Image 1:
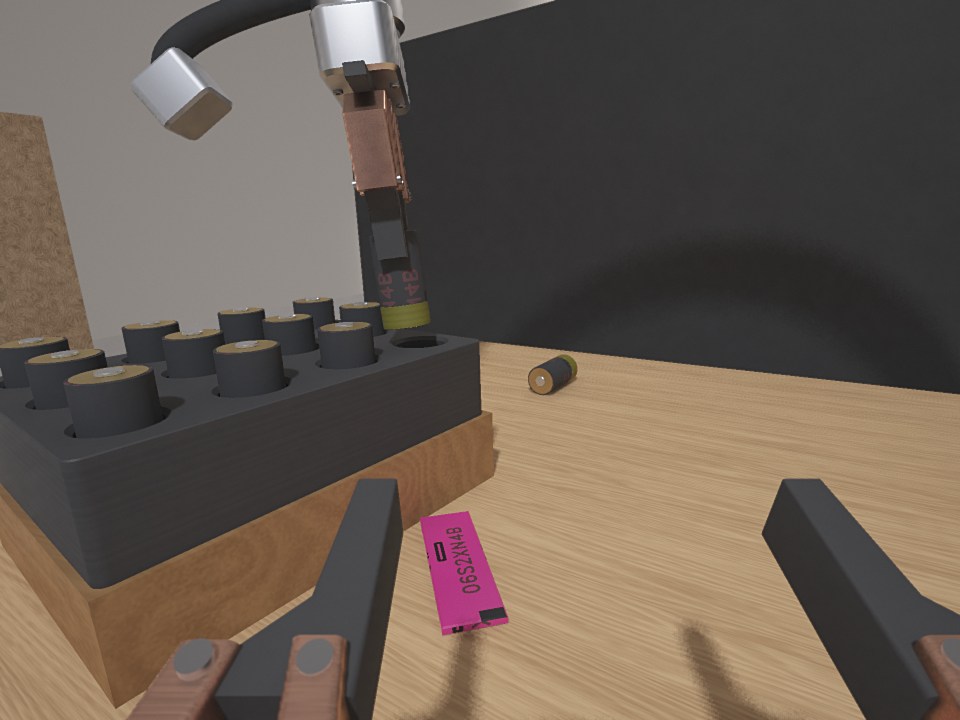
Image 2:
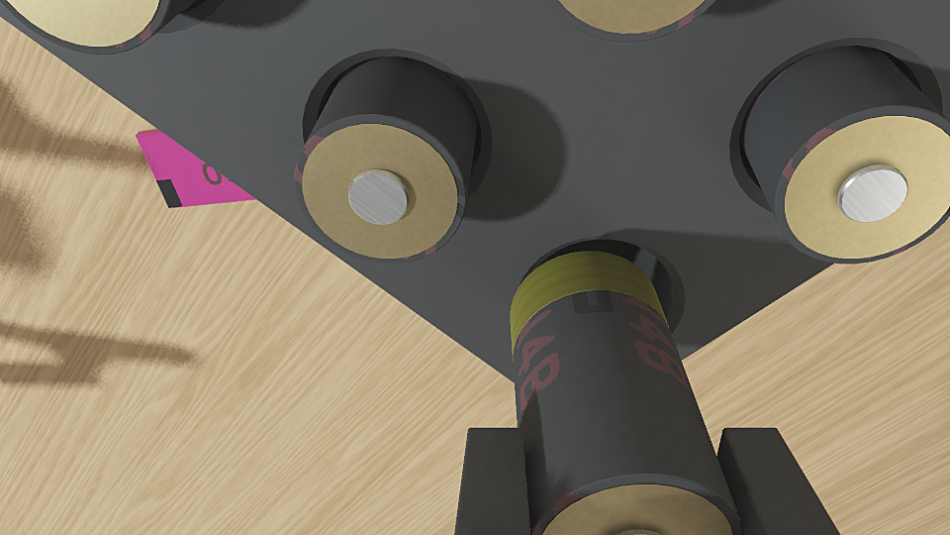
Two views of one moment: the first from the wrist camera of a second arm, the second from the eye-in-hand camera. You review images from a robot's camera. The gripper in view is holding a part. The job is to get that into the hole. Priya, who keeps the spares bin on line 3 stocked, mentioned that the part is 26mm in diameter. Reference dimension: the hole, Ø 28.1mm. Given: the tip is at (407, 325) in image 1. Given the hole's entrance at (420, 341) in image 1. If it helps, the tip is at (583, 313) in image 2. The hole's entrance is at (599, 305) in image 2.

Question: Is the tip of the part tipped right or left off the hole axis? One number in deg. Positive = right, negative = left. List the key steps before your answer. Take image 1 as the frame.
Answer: Tip at (407, 325)
30 mm back along its center line: (398, 271)
If it were straight, that would be at (403, 271)
The difference has a component of 4.8 px left
At about 1.87 px/mm, that's 4.8 / 1.87 = 2.6 mm
Its rear end leans asin(2.6 / 30) = 5° that way, so its tip points right
Answer: +5
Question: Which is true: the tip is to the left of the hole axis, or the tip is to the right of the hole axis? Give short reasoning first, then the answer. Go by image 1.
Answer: Tip at (407, 325), hole at (420, 341)
Gap along the axis ≈ 10.1 mm
Pushed straight in, it lands at (408, 343)
Its miss has a component of 11.8 px left
Scale that way ≈ 1.8 px/mm
Offset = 11.8 / 1.8 = 6.6 mm
Answer: left
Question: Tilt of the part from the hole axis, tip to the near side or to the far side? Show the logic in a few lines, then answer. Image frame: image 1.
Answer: If it were straight, the part would be seen about 80° from end-on
It's seen about 84° from end-on
Its rear end leans 84 - 80 = 4° to the far side, so its tip points to the near side
Answer: near side
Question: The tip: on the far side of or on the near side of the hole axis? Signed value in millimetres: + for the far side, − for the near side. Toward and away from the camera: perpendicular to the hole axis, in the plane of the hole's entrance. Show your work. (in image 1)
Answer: Image 1: tip at (407, 325), hole at (420, 341)
Image 2: tip at (583, 313), hole at (599, 305)
Let g be the gap along the axis, d the offset away from image 1's camera, and s the offset to the right in image 1
s ≈ -6.5 mm
In image 1 it looks 9.1 mm out along the axis: 0.98 g + 0.21 d = 9.1
In image 2 it looks -2.9 mm across the axis (right is positive): 1.0 d - 0.1 s = -2.9
Solving: g = 10.0 mm, d = -3.6 mm
Answer: -3.6
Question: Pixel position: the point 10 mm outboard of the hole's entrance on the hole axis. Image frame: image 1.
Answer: (419, 324)
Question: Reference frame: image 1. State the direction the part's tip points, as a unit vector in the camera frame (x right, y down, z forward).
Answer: [0.13, 0.97, 0.20]
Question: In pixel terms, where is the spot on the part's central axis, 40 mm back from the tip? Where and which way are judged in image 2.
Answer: (620, 488)
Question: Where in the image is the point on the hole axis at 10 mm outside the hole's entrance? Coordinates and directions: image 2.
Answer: (603, 340)
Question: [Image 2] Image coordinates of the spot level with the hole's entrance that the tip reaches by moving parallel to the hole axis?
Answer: (581, 278)
